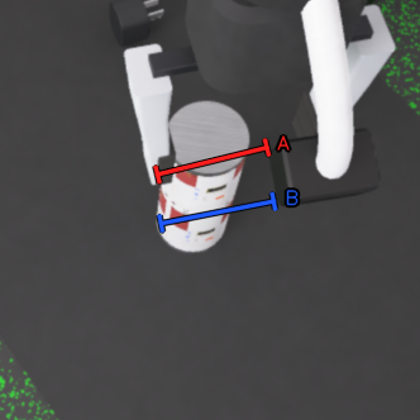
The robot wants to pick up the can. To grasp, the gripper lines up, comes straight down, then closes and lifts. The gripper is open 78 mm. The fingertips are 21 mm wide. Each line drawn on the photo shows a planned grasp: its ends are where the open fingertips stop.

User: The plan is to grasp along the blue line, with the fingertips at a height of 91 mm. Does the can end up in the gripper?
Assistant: No
